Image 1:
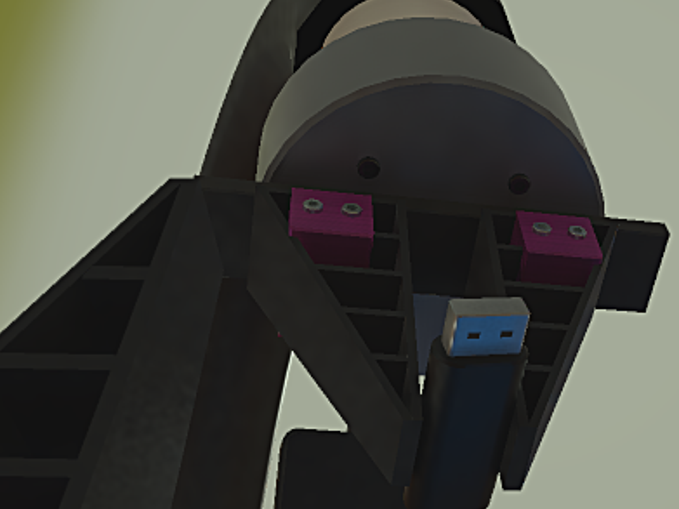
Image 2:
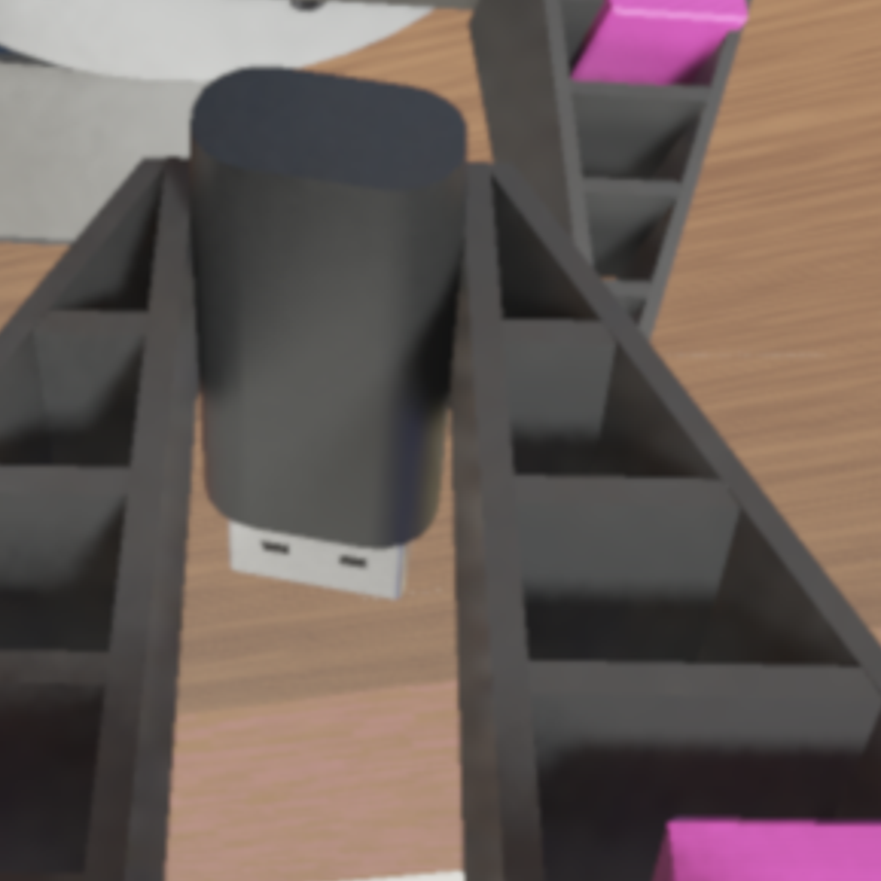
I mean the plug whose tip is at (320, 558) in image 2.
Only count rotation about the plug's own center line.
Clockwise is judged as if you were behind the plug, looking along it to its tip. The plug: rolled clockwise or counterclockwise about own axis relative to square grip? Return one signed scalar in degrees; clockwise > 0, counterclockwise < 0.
11
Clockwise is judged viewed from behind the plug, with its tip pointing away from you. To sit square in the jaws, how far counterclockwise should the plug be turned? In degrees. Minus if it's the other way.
11
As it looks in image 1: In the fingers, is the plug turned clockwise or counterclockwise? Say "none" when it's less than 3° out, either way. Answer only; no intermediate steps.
counterclockwise
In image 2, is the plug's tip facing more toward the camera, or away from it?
away
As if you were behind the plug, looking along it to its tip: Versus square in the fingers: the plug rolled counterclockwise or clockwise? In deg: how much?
clockwise, 11°
